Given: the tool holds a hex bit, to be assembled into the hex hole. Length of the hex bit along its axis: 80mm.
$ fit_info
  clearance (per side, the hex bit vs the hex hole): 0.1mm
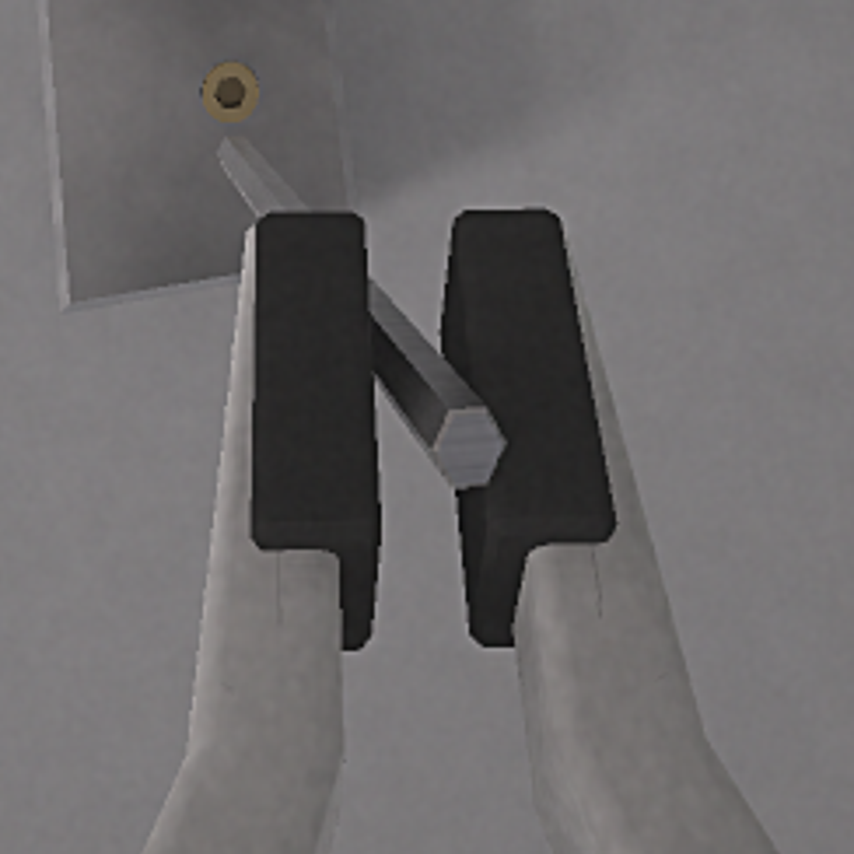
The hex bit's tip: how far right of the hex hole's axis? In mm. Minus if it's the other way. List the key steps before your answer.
Tip at (233, 152), hex hole at (230, 92)
Gap along the axis ≈ 26.0 mm
Pushed straight in, it lands at (229, 111)
Its miss has a component of 1.0 px left
Scale that way ≈ 8.27 px/mm
Offset = 1.0 / 8.27 = 0.1 mm
So: -0.1

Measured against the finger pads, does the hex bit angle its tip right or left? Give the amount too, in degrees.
10 deg left

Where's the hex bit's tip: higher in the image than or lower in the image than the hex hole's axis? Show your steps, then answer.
Tip at (233, 152), hex hole at (230, 92)
Gap along the axis ≈ 26.0 mm
Pushed straight in, it lands at (229, 111)
Its miss has a component of 18.9 px down in the image
Scale that way ≈ 8.89 px/mm
Offset = 18.9 / 8.89 = 2.1 mm
So: lower
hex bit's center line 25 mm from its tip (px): (274, 203)
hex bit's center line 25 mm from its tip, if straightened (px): (239, 208)
